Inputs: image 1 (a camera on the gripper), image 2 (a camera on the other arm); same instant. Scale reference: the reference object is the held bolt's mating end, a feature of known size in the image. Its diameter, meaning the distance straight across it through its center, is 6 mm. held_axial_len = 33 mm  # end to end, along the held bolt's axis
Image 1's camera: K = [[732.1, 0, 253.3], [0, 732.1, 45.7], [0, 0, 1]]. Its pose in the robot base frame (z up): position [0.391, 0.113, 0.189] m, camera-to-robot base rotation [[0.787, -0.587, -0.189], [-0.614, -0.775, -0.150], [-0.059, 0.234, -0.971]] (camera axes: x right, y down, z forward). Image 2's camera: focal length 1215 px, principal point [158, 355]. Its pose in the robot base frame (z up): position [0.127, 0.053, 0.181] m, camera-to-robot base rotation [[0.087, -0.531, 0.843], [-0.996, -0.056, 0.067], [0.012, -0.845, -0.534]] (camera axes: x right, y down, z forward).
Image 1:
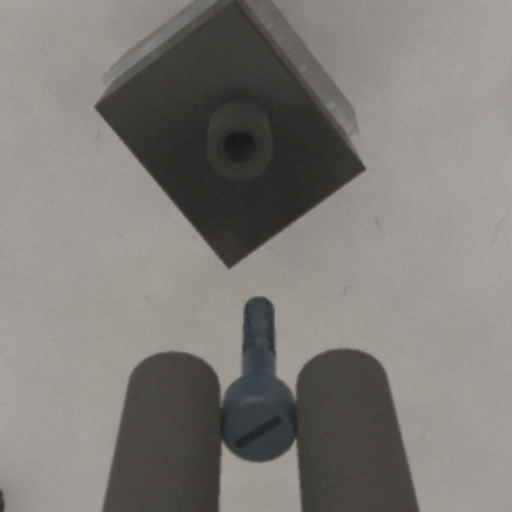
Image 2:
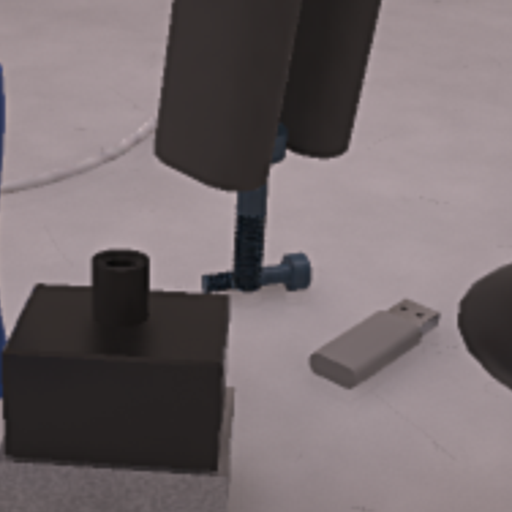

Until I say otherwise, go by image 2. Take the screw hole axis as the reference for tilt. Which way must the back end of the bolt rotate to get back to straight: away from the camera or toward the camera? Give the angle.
Away from the camera, 3°
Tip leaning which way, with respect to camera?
Away from the camera.
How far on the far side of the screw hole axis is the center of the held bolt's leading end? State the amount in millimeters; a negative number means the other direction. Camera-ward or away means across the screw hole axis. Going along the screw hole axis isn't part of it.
-17.7
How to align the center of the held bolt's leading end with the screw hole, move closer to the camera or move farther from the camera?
Farther
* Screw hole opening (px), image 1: [239, 149]
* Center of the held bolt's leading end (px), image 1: [259, 309]
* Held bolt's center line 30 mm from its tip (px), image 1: [258, 419]
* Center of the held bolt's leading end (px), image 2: [246, 286]
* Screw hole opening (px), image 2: [120, 259]
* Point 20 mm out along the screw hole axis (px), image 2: [121, 167]
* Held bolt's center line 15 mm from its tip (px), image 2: [250, 215]
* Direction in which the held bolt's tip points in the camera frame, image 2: [-0.02, 0.88, 0.48]
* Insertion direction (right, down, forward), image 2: [-0.02, 0.90, 0.44]
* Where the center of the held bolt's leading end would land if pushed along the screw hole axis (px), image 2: [246, 296]
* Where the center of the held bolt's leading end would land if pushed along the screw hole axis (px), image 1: [258, 303]
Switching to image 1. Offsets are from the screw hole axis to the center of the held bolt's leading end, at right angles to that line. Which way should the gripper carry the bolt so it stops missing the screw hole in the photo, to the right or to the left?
It should carry it to the left.
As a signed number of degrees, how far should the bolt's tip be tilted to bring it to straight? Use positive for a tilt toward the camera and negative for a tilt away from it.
-2°
